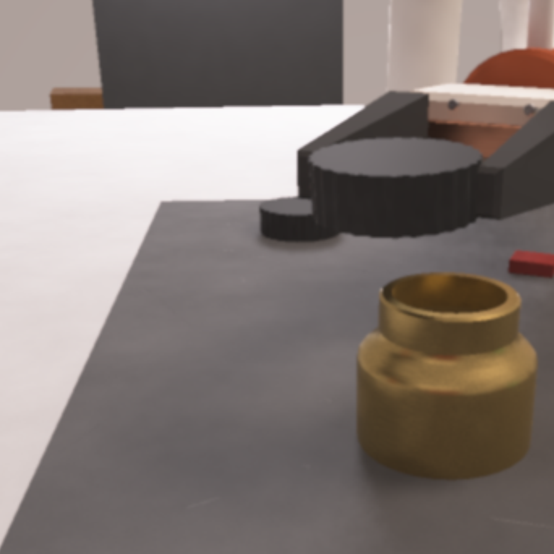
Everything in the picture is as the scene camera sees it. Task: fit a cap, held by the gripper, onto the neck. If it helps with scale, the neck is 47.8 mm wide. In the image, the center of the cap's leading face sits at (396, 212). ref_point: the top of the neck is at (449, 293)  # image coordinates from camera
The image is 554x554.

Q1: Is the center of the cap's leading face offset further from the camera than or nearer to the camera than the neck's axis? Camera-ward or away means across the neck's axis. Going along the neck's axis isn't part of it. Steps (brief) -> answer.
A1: Leading end at (396, 212), neck at (449, 293)
Gap along the axis ≈ 28.9 mm
Pushed straight on, it lands at (395, 298)
Its miss has a component of 7.0 px nearer to the camera
Scale that way ≈ 1.01 px/mm
Offset = 7.0 / 1.01 = 6.9 mm
So: nearer
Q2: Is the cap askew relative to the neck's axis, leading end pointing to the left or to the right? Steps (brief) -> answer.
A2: Leading end at (396, 212)
10 mm back along its center line: (396, 181)
If it were straight, that would be at (397, 180)
The difference has a component of 1.1 px to the left
At about 3.21 px/mm, that's 1.1 / 3.21 = 0.3 mm
Its top leans asin(0.3 / 10) = 2° that way, so its leading end points to the right
So: right
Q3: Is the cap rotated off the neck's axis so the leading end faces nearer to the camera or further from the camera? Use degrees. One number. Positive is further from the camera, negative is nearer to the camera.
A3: 3
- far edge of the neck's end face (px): (448, 272)
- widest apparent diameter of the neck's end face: 136 px
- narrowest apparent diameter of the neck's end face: 45 px
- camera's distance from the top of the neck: 27.4 cm
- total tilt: 3°
